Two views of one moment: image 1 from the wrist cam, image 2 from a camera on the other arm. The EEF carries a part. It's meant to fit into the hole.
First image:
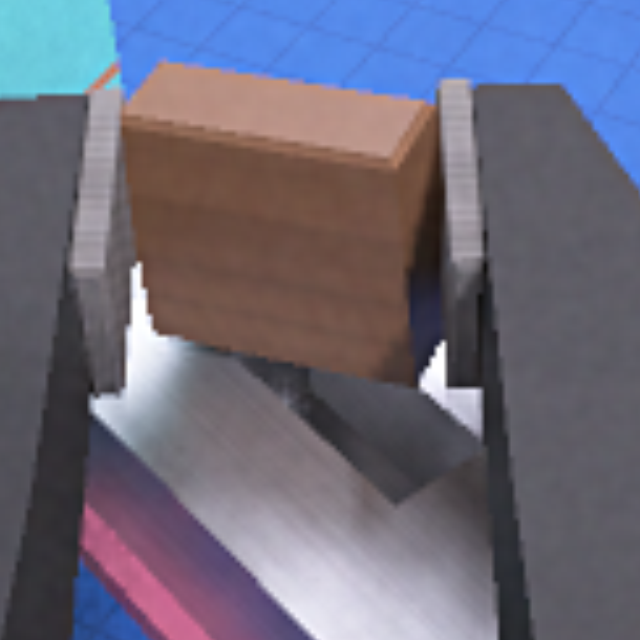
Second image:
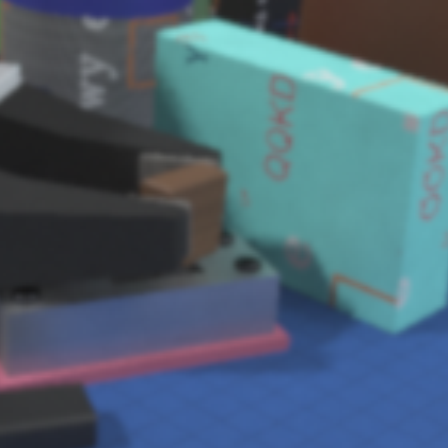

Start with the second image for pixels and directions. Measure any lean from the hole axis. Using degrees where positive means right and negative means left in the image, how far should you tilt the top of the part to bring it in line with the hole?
-5°
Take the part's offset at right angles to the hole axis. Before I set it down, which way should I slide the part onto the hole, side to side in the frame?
Left
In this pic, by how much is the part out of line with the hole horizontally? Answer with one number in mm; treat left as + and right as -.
-4.8 mm
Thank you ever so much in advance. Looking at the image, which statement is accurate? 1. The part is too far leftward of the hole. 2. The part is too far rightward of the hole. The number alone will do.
2
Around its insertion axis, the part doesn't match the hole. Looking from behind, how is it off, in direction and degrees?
Counter-clockwise by 29°
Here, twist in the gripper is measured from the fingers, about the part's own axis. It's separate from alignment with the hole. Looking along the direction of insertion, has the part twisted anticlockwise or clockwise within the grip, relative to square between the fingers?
clockwise
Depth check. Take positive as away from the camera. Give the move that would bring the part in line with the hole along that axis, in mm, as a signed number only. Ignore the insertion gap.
-1.9
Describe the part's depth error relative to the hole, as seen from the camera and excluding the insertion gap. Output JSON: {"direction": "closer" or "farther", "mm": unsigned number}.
{"direction": "farther", "mm": 1.9}
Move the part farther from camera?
No
